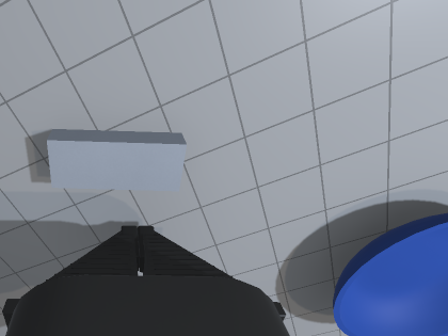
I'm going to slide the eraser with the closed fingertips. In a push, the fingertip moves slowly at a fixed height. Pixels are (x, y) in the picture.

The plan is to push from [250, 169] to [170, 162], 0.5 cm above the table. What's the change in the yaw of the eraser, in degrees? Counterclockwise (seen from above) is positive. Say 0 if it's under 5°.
0
